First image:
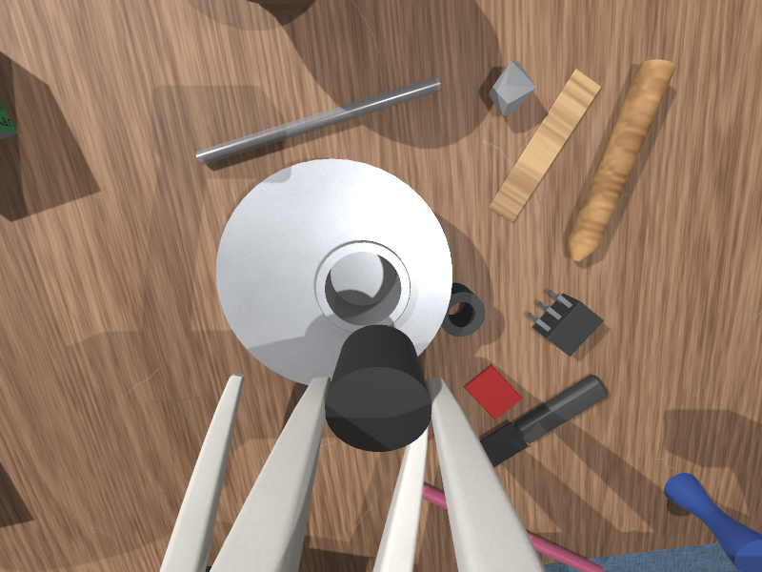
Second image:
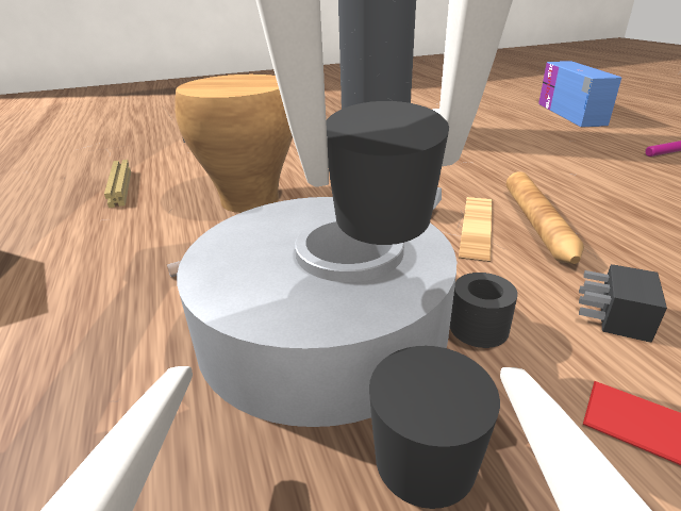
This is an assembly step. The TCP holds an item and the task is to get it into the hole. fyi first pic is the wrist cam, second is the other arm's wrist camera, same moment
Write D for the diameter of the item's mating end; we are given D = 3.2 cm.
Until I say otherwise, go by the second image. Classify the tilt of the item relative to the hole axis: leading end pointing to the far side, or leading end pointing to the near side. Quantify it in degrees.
far side, 9°
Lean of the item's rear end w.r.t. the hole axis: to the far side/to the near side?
near side
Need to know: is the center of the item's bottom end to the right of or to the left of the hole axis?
right
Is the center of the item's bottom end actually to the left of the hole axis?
no
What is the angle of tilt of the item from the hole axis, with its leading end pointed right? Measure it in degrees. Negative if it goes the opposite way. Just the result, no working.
0
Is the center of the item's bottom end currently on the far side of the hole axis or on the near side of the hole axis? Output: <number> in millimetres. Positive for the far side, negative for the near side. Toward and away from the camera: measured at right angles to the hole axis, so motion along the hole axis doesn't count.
-19.8
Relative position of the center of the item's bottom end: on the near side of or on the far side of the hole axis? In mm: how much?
near side, 19.8 mm
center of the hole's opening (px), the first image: [363, 289]
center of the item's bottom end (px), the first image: [378, 358]
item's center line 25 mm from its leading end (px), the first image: [378, 401]
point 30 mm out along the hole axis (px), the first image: [363, 311]
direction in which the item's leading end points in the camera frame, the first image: [0.01, -0.39, 0.92]
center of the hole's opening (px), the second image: [349, 240]
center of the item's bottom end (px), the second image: [382, 215]
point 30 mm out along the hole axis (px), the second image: [347, 164]
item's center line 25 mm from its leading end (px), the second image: [385, 141]
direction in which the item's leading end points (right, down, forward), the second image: [0.04, 0.76, 0.65]
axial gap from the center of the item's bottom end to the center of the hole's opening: 20.5 mm
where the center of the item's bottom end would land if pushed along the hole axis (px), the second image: [381, 269]
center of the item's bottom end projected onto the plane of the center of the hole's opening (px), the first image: [376, 337]
